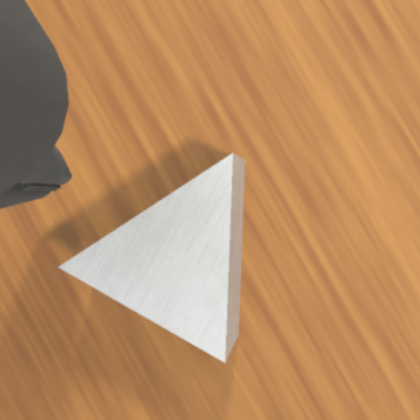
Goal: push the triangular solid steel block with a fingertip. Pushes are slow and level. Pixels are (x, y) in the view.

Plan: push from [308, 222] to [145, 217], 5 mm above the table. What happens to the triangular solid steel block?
It slides, and turns counterclockwise by about 55° (seen from above).
